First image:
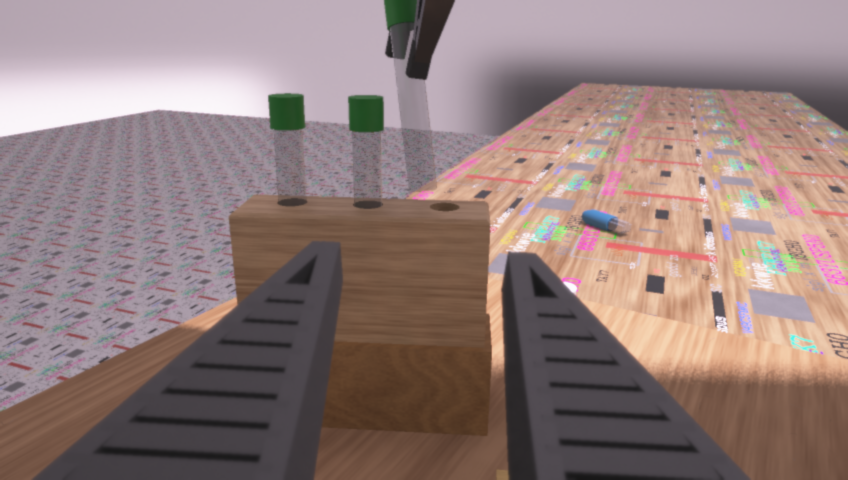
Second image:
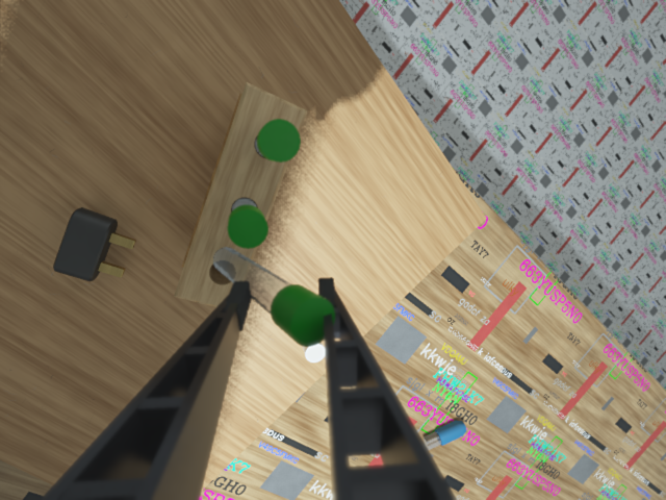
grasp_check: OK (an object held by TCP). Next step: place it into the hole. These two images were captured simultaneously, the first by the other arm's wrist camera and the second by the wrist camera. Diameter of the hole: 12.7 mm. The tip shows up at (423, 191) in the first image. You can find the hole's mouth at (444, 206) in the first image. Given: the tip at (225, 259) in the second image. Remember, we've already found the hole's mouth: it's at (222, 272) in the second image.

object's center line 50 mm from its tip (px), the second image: (268, 289)
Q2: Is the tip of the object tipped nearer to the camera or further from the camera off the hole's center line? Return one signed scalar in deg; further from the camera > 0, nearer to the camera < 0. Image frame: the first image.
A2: -17
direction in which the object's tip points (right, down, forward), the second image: [-0.54, -0.18, 0.82]
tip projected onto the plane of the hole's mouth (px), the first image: (423, 207)
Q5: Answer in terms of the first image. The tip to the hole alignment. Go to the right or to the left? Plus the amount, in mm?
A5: right, 9 mm
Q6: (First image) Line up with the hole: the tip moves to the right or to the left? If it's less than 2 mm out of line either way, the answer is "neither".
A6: right
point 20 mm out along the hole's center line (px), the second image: (221, 287)
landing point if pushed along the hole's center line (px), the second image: (225, 255)
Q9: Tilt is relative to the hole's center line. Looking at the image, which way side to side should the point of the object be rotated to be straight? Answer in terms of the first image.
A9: Left
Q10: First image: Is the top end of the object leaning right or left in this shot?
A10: Left.
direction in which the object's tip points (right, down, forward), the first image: [0.12, 0.99, 0.05]
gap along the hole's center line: 7 mm
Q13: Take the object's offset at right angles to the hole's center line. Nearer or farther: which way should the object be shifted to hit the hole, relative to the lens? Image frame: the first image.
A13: Farther
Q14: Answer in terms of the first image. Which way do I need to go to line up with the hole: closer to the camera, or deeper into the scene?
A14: Deeper into the scene.
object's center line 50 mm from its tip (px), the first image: (409, 70)
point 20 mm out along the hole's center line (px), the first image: (445, 160)
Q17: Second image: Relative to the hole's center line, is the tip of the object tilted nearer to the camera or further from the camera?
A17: further
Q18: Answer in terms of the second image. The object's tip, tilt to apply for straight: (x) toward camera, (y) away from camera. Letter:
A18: x
